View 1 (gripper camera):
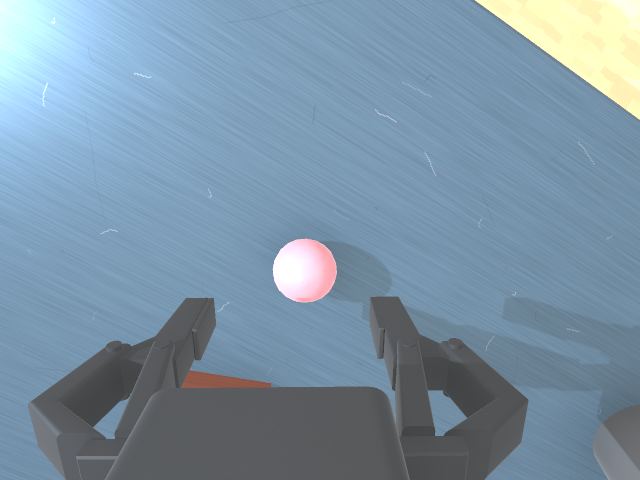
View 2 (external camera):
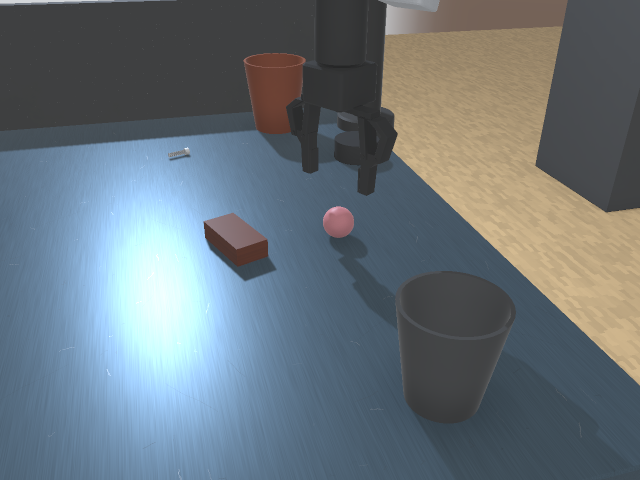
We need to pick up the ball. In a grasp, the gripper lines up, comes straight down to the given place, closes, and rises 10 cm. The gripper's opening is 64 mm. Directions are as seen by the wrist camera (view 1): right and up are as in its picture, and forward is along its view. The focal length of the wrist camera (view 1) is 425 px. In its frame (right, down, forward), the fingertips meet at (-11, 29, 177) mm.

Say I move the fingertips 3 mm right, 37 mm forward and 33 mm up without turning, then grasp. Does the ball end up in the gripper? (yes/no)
no
